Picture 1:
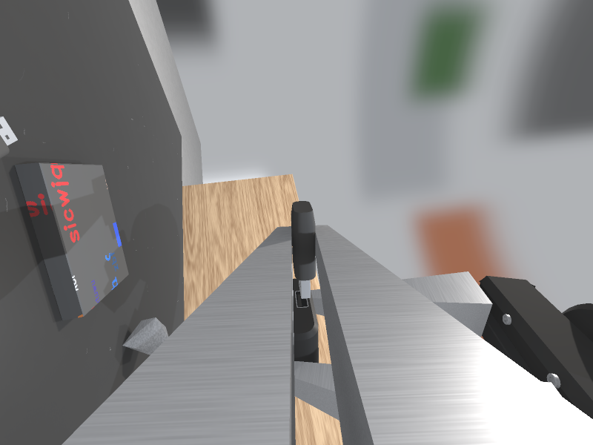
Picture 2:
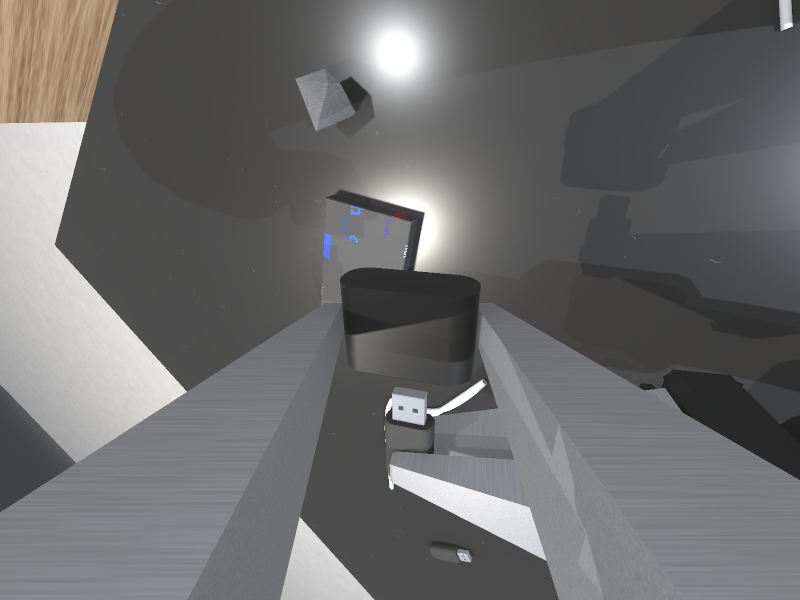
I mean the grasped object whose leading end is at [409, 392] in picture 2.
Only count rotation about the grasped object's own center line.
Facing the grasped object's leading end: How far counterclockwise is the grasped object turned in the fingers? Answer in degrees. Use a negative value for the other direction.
-4
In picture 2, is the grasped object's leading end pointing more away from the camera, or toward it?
Toward
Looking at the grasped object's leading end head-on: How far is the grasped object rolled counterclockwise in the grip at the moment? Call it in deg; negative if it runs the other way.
-4
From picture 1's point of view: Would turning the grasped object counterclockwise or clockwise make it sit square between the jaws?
Clockwise
